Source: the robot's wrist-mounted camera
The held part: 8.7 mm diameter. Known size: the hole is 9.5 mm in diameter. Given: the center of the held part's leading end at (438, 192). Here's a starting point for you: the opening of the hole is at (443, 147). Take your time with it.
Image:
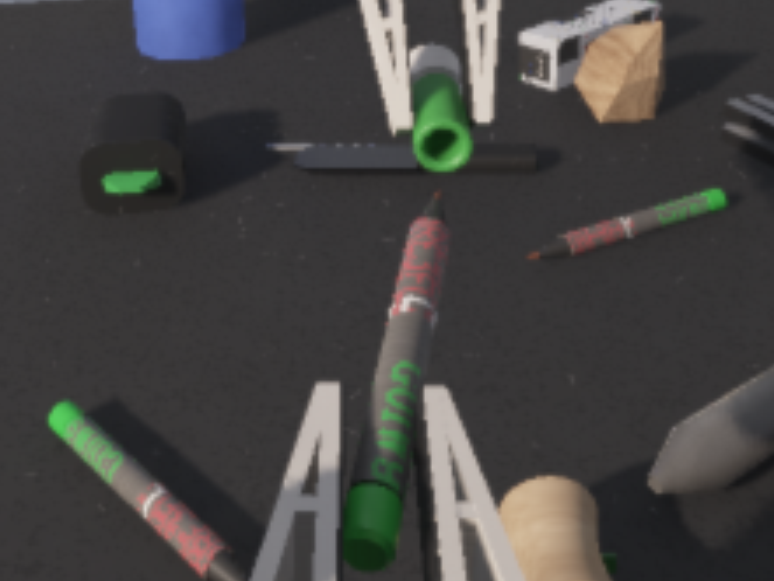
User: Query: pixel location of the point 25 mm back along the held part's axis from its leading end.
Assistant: (425, 257)
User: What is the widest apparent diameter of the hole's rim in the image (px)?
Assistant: 38
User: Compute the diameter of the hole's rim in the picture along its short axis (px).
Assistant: 33
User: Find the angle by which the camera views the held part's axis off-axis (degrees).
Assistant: 33
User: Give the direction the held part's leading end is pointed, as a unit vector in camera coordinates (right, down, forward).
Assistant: [0.19, -0.40, 0.90]
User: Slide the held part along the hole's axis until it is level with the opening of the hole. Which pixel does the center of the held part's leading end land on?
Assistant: (431, 143)
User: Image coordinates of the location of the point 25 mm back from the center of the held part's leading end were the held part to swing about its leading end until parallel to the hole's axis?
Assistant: (448, 255)
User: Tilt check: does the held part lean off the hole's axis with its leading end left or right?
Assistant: right
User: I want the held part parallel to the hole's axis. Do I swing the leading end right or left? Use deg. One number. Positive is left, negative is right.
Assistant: 11
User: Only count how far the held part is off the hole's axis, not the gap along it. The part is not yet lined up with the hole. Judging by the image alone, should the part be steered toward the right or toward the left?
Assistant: Toward the right
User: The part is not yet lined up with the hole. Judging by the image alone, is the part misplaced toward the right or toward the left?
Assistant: Toward the left
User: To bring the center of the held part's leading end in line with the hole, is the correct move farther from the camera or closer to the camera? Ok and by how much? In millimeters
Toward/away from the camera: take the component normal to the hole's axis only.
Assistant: 1.8 mm farther
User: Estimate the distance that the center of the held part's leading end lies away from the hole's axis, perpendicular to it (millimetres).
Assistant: 3.4
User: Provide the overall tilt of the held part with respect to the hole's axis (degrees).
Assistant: 11
